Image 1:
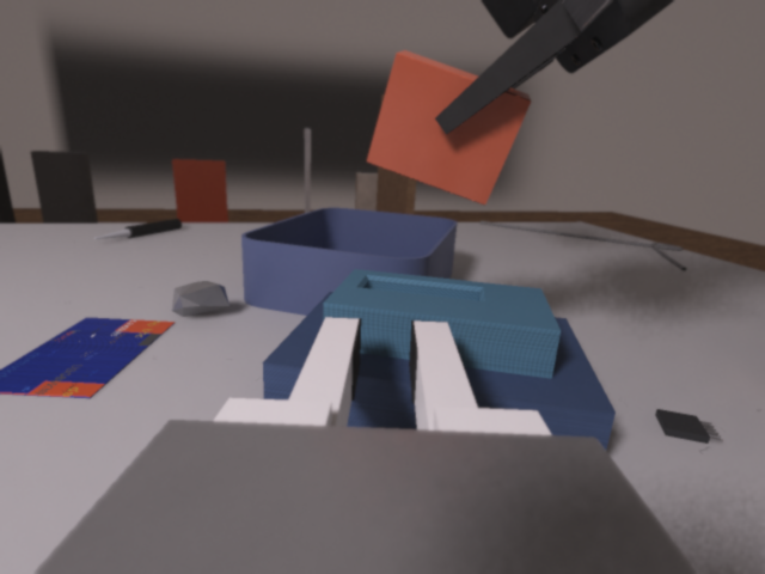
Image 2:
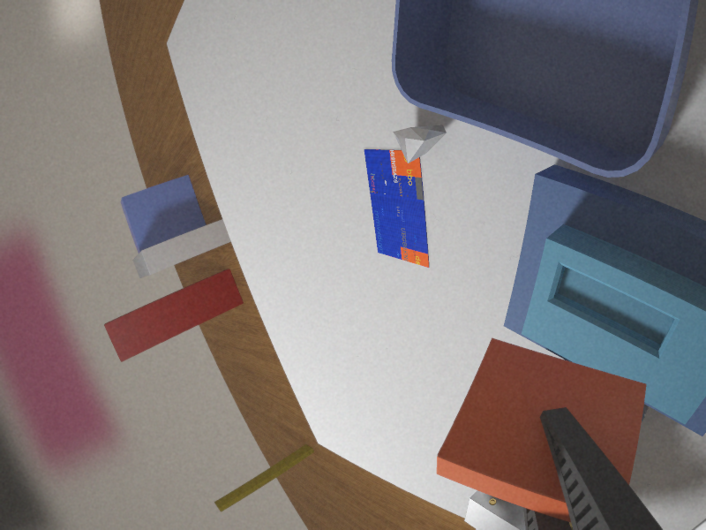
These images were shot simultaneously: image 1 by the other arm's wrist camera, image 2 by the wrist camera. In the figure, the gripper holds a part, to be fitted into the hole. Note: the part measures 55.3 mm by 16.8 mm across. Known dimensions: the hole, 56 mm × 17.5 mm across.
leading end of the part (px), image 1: (428, 178)
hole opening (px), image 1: (421, 287)
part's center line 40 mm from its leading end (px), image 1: (460, 87)
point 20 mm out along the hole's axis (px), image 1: (424, 247)
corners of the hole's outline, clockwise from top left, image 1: (369, 276), (479, 288), (480, 299), (361, 286)
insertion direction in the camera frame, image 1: [-0.05, 0.95, 0.32]
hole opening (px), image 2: (610, 310)
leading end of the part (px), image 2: (564, 374)
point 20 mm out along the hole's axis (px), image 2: (596, 333)
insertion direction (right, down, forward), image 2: [0.75, -0.37, 0.56]
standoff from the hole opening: 0.052 m
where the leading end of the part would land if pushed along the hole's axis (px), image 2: (609, 306)
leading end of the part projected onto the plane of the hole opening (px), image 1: (419, 286)
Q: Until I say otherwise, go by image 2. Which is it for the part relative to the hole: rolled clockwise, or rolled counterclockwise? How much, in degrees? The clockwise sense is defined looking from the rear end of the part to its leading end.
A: 0.0°
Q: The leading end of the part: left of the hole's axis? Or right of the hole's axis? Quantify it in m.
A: left, 0.001 m
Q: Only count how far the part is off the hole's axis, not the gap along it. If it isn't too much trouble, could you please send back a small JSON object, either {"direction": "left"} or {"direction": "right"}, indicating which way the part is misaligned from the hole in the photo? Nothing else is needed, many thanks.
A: {"direction": "left"}
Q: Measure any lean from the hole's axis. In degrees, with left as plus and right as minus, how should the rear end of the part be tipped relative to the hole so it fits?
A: +17.4°
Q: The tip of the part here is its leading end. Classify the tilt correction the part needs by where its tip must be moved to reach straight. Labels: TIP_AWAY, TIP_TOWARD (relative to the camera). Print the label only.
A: TIP_AWAY
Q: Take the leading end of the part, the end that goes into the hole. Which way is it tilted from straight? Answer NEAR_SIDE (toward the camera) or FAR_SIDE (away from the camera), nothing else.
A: NEAR_SIDE
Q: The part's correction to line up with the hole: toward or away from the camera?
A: Away
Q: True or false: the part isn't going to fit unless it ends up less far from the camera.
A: False
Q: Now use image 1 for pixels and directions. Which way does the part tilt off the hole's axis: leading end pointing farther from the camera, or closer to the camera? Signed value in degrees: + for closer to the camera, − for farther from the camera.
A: -14.1
